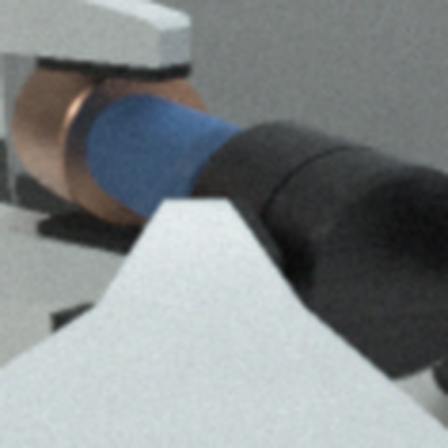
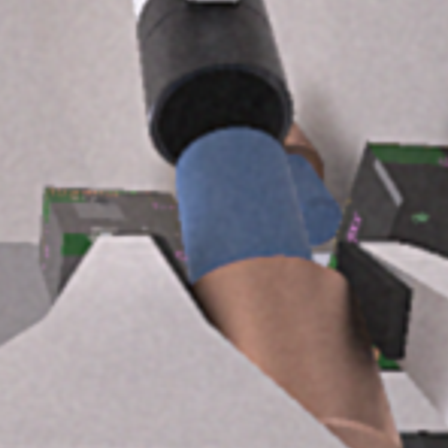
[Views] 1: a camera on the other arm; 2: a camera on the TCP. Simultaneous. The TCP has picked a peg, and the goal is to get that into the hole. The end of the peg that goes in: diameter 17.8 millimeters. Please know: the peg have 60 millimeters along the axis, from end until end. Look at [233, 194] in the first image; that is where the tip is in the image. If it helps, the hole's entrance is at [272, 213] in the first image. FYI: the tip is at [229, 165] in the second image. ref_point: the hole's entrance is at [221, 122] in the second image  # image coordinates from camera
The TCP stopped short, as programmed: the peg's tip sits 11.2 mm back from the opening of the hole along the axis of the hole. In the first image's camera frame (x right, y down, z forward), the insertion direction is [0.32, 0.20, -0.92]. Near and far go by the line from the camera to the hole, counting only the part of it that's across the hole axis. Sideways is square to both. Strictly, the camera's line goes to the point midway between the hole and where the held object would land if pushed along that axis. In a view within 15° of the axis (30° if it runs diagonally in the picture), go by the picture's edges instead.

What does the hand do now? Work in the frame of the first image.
It's lined up and straight, so push it straight in.
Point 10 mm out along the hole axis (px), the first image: [237, 196]
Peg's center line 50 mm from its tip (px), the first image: [102, 130]
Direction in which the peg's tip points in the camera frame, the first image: [0.32, 0.20, -0.92]
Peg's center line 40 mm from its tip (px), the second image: [268, 358]
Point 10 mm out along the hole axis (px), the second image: [228, 160]
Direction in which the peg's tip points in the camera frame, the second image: [-0.02, -0.70, 0.72]
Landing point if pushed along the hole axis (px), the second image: [221, 122]
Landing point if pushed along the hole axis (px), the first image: [272, 213]
